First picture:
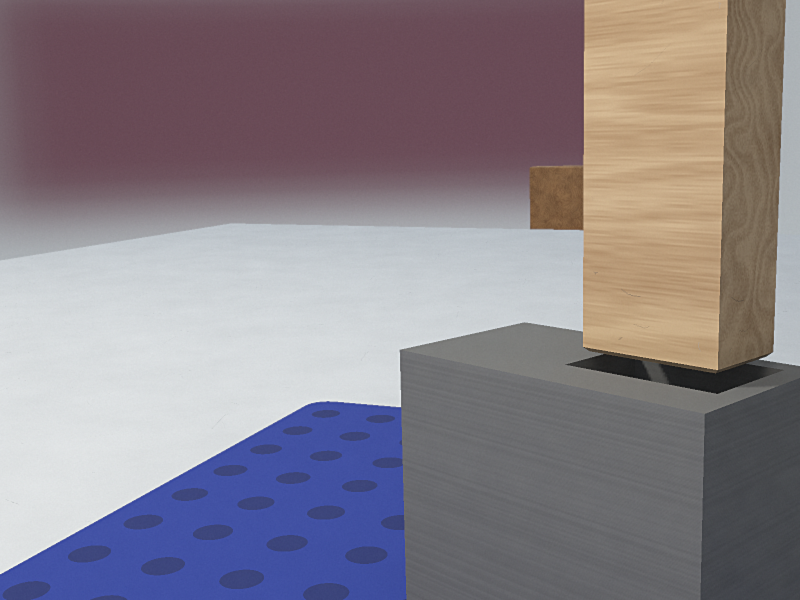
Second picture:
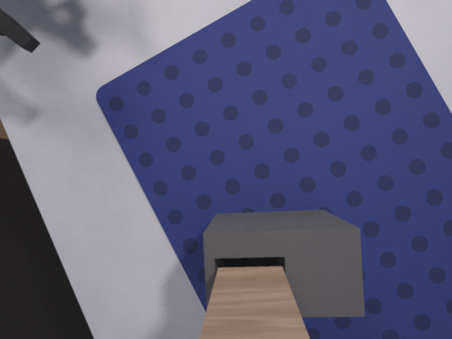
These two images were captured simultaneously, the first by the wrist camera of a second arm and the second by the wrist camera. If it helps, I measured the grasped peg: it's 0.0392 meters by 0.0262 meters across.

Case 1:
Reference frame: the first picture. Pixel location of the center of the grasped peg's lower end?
(675, 353)

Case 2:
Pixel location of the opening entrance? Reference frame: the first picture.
(672, 367)

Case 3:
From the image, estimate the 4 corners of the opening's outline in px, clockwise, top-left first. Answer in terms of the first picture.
(564, 364), (635, 345), (784, 370), (717, 394)

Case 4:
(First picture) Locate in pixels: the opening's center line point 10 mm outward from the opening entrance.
(672, 328)

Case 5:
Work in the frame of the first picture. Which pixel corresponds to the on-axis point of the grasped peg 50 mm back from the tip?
(679, 157)

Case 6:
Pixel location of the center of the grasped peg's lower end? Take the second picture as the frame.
(250, 287)

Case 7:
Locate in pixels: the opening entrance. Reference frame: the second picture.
(250, 282)

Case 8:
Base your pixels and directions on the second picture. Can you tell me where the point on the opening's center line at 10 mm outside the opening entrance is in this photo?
(250, 289)

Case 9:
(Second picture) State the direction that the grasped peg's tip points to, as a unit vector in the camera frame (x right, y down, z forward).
[0.07, 0.01, 1.00]

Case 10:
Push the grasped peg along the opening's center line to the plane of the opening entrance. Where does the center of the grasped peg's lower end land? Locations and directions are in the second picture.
(250, 285)

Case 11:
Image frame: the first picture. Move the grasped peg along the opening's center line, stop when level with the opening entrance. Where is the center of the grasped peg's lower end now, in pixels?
(675, 365)

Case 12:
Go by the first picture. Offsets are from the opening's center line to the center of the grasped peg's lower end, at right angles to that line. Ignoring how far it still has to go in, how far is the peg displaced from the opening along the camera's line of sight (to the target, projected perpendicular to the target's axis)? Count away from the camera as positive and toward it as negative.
+2 mm

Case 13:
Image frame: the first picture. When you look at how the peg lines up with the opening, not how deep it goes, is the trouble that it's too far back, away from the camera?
Yes

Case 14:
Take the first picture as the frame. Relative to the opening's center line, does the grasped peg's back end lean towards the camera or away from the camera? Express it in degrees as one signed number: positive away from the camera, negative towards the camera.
0

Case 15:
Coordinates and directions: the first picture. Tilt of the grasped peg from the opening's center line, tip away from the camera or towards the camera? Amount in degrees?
0 degrees

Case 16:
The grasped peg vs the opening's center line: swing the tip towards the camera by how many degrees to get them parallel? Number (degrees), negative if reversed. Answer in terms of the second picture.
0

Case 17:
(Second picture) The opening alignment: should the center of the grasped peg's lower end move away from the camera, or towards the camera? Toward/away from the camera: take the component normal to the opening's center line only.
towards

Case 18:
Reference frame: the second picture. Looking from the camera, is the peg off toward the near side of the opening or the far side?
Far side
